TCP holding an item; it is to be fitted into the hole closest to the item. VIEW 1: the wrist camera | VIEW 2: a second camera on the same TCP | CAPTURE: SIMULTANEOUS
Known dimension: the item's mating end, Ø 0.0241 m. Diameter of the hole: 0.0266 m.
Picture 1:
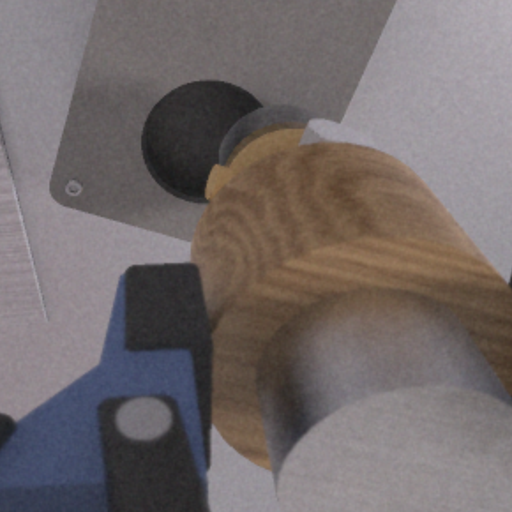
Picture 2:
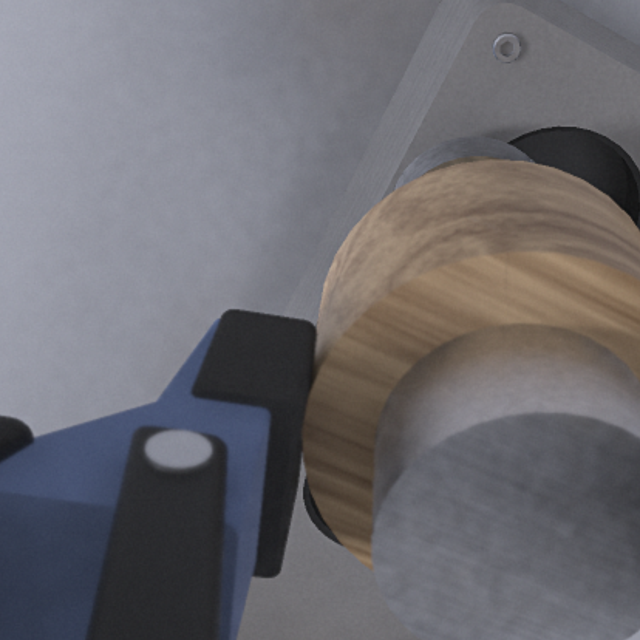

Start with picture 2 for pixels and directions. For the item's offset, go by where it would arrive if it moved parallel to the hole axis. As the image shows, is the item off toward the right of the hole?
No
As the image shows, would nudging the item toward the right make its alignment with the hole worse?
No
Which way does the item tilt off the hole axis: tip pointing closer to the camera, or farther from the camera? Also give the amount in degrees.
Farther, 3 degrees
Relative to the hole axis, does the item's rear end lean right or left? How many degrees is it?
Left, 1 degree
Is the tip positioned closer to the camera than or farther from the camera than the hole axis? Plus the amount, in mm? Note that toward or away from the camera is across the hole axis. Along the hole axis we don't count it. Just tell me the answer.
Closer, 7 mm
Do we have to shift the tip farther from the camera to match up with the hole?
Yes
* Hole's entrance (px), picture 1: [207, 144]
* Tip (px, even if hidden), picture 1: [273, 152]
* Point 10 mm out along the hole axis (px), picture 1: [209, 163]
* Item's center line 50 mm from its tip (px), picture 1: [333, 301]
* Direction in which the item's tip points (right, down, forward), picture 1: [-0.02, -0.46, 0.89]
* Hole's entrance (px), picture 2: [554, 218]
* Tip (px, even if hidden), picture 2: [469, 210]
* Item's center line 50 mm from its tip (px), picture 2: [500, 375]
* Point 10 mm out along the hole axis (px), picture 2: [566, 246]
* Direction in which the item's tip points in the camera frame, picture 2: [-0.04, -0.51, 0.86]
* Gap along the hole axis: 3 mm
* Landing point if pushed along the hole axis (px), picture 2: [467, 202]
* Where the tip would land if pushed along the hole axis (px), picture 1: [271, 147]
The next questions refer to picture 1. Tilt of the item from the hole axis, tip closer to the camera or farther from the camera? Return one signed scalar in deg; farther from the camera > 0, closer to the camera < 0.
-3
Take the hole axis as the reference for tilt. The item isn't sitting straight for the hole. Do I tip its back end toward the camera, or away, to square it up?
Toward
